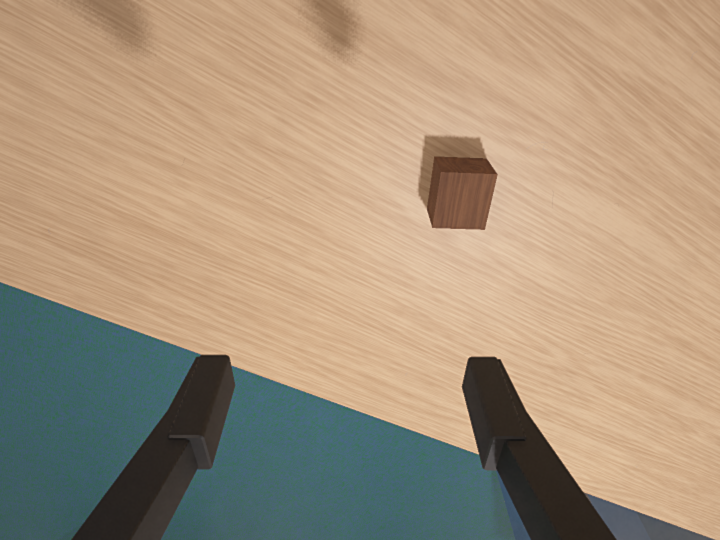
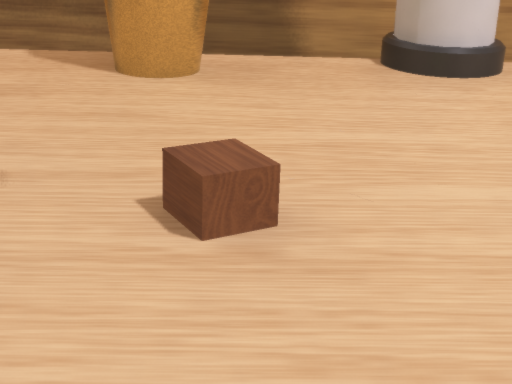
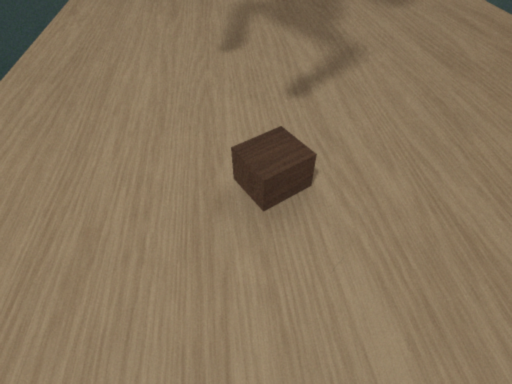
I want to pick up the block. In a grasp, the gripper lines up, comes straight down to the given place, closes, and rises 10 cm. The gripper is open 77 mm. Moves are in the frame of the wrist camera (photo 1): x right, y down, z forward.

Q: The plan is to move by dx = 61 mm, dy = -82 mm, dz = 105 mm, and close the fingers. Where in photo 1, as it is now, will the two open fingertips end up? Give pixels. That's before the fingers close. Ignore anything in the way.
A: (393, 184) and (527, 187)

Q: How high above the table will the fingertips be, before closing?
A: 15 mm

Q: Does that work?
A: Yes
